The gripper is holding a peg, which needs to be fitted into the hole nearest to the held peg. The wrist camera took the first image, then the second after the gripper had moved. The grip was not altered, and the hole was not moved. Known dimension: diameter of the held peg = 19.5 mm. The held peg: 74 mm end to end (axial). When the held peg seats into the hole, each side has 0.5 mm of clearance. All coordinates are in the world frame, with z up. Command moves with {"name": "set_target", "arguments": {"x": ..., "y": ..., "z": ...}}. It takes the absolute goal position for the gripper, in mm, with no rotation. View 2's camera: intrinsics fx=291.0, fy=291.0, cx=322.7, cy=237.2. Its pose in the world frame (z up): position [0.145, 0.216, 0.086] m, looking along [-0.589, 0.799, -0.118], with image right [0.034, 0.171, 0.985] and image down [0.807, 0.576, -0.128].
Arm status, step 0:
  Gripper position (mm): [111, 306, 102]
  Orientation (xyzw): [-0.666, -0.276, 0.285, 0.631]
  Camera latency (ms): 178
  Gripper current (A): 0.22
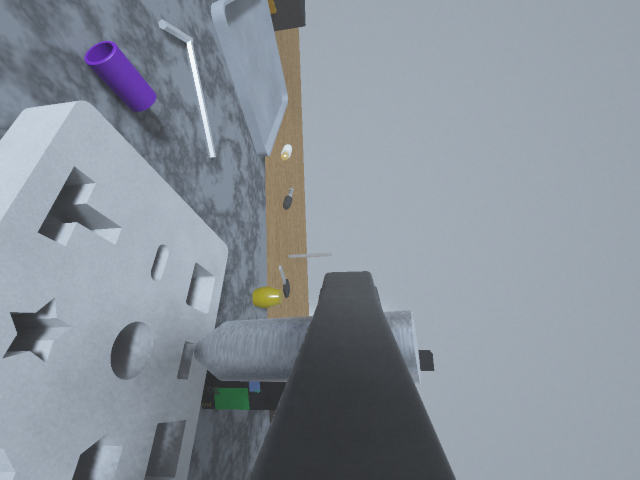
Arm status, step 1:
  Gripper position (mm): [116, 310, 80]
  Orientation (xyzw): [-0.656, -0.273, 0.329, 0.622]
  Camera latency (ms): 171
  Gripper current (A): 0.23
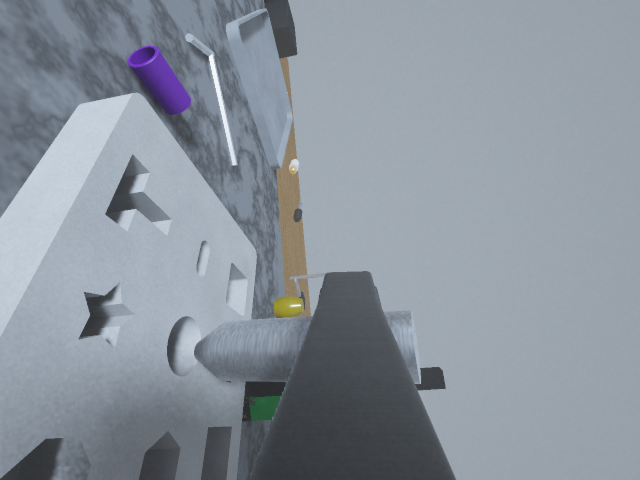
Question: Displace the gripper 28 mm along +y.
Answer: {"name": "set_target", "arguments": {"x": 116, "y": 338, "z": 80}}

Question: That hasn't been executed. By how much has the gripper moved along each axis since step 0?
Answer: [5, 4, -22]

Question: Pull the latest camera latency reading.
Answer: 171 ms
